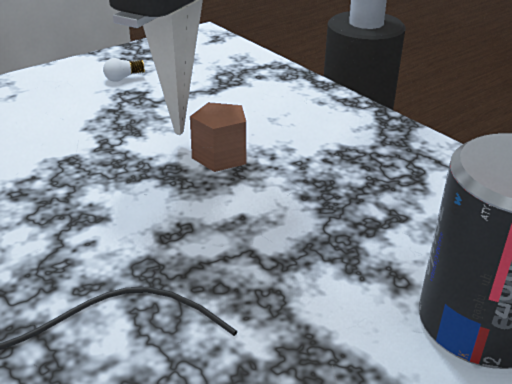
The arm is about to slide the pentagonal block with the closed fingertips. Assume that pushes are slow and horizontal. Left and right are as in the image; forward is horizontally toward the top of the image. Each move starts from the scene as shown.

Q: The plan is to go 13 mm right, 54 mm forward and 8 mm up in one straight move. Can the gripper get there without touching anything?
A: Yes.

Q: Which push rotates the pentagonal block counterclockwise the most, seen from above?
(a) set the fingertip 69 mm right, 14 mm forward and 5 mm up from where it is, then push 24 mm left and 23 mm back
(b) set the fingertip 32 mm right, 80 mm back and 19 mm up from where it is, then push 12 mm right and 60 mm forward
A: (b)

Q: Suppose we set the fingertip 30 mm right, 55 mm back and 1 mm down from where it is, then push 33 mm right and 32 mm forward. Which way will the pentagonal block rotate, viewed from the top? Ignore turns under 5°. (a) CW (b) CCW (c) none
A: b

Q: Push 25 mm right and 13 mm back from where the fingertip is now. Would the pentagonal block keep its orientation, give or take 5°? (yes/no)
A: yes

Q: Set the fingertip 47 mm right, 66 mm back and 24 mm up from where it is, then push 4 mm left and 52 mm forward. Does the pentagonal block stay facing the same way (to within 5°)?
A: No

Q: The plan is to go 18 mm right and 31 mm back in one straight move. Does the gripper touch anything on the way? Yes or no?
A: Yes
